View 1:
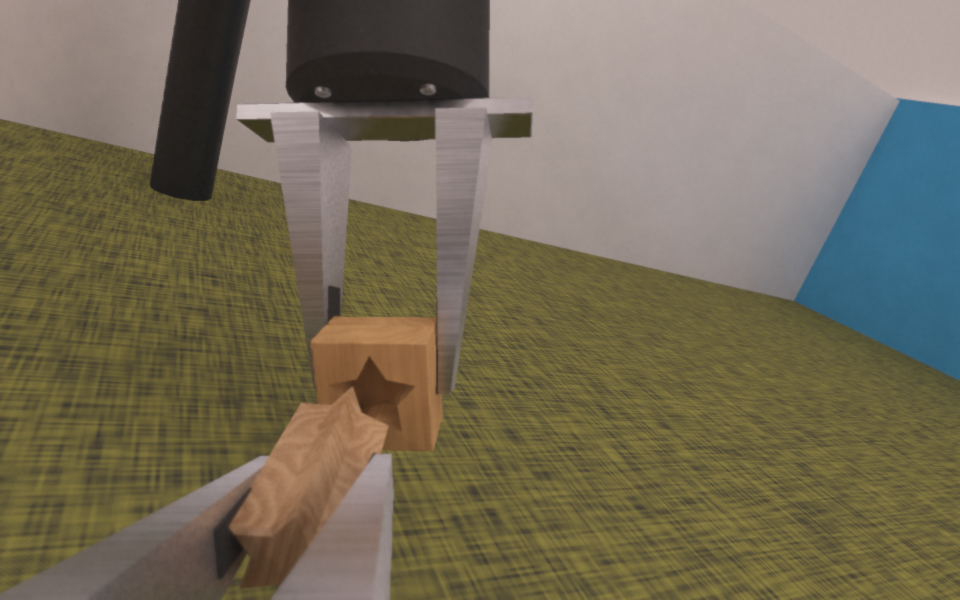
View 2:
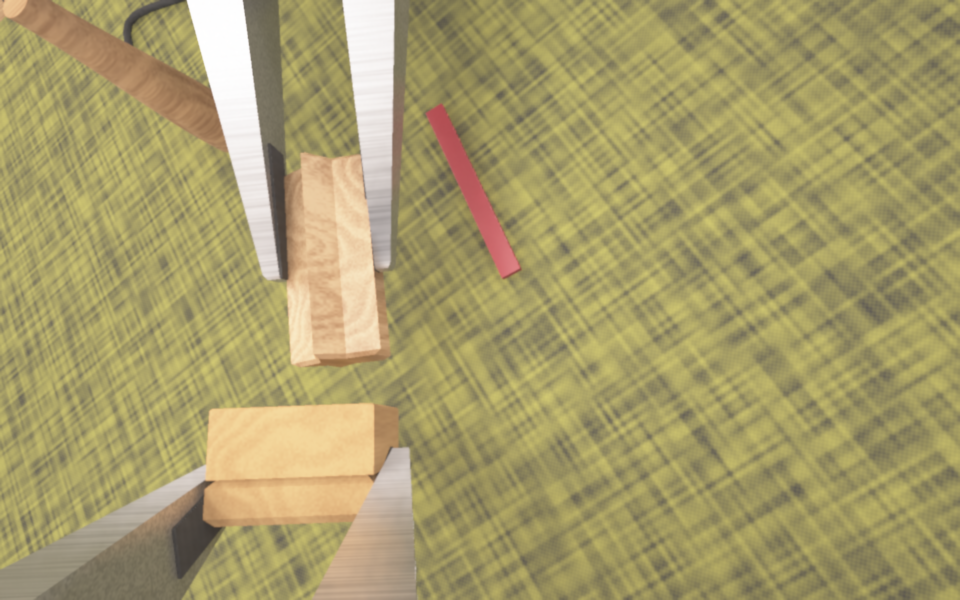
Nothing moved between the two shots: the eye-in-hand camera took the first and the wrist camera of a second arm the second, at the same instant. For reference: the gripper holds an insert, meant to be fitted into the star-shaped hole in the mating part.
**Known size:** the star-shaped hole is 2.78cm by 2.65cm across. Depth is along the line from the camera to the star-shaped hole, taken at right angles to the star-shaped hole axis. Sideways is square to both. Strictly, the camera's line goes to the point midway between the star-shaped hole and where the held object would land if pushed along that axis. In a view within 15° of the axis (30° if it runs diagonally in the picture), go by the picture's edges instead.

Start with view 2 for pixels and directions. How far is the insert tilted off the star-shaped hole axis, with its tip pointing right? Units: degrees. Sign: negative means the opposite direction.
4.9

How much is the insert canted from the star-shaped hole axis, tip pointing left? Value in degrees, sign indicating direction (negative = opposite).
-4.9

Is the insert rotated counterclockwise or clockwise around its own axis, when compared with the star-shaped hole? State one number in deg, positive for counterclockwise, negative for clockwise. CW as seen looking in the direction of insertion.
-18.1

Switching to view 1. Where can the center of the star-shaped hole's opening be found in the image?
(372, 398)

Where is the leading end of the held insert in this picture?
(342, 424)

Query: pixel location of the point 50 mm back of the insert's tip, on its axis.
(292, 543)

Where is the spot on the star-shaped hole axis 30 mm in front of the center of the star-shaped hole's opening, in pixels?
(344, 451)

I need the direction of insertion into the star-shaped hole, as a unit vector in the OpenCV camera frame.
[0.08, -0.31, 0.95]

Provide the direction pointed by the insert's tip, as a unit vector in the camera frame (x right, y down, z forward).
[-0.01, -0.30, 0.95]

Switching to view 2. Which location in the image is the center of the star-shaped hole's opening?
(315, 408)

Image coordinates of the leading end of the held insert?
(344, 361)

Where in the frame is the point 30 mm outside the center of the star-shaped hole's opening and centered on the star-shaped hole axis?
(318, 293)

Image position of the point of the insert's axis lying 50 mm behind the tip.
(330, 185)

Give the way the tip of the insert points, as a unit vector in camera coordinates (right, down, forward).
[0.12, 0.97, -0.21]

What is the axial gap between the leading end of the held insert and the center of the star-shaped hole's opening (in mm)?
11.9 mm

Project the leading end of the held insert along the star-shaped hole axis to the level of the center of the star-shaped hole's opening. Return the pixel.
(343, 407)

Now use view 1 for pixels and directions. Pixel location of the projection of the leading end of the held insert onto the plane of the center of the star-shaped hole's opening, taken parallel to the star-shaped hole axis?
(354, 405)

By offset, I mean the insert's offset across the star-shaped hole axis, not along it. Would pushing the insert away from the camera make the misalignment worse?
Yes

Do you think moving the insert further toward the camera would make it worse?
No
